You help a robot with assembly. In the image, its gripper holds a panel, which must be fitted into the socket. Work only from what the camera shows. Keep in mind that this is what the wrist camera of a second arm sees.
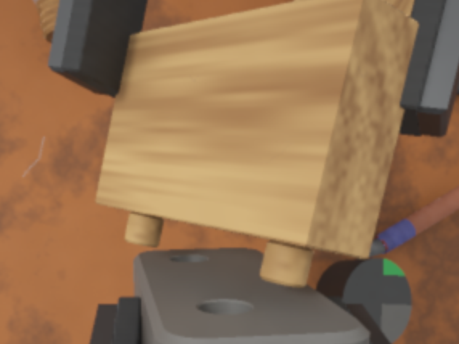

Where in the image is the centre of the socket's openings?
(203, 278)
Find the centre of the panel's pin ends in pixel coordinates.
(202, 261)
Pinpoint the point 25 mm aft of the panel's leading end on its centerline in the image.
(226, 148)
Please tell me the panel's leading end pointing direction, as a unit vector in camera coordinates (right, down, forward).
[-0.20, 0.97, 0.10]
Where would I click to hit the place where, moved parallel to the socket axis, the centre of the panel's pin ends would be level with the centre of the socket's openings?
(202, 278)
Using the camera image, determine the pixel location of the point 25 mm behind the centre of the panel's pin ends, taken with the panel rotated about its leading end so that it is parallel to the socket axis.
(202, 144)
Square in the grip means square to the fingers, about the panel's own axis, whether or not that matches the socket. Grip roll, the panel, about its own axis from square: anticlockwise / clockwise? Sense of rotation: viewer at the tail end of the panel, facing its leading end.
clockwise
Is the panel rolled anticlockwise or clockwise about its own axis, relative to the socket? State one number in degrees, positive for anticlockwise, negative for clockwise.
30
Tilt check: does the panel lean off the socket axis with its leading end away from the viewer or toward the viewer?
toward
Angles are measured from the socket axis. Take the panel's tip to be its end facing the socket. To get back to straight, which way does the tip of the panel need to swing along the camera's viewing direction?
Away from the camera
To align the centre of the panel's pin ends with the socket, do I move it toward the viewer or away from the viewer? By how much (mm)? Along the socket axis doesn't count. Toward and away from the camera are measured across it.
0.2 mm away
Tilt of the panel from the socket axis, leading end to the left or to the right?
left
